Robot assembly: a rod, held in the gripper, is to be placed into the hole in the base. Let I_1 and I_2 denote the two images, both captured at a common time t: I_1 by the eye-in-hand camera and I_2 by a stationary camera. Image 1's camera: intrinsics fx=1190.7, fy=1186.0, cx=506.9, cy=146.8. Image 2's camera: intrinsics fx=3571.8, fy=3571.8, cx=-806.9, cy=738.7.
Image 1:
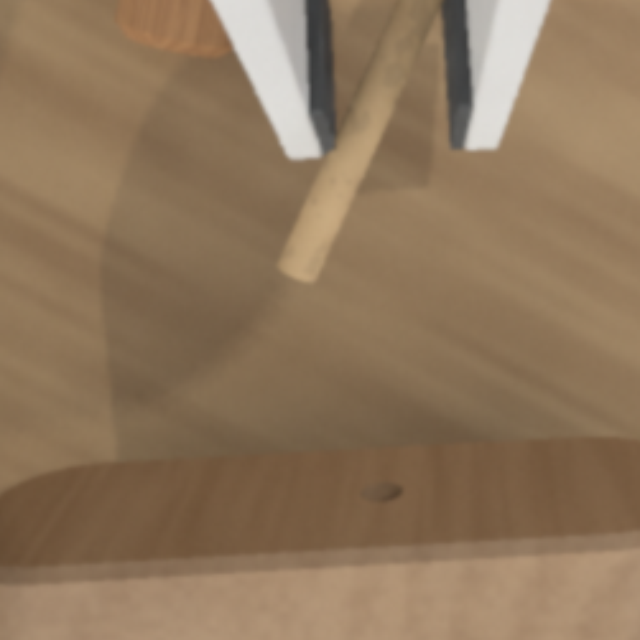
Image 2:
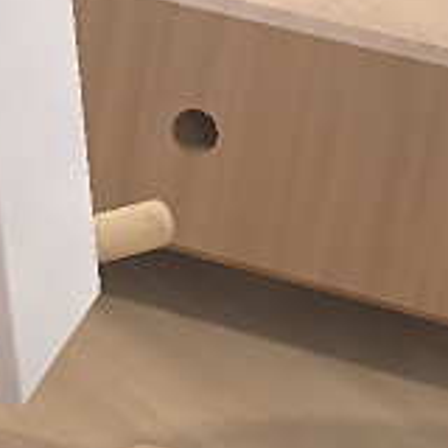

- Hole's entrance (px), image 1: [381, 492]
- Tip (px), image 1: [296, 273]
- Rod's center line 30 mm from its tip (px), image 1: [399, 45]
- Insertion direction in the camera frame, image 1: [0.04, 0.98, 0.17]
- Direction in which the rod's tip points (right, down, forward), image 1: [-0.42, 0.90, 0.09]
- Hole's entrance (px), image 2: [194, 132]
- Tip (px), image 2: [157, 223]
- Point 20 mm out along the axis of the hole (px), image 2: [117, 188]
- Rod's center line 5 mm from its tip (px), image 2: [118, 233]
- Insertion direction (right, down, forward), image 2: [0.60, -0.42, 0.68]
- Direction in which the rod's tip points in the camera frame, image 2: [0.90, -0.26, 0.35]
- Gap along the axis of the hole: 29.4 mm
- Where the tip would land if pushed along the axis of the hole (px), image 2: [270, 137]
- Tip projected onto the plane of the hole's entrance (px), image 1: [311, 501]
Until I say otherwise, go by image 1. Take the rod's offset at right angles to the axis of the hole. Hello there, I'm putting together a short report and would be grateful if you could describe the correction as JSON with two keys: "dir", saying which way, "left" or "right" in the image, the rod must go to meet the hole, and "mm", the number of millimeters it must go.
{"dir": "right", "mm": 8.7}
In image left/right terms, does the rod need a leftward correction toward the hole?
No
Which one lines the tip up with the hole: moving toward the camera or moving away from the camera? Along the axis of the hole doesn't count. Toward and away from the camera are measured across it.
Away
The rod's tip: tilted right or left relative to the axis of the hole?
Left
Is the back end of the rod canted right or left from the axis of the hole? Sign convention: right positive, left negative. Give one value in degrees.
+27
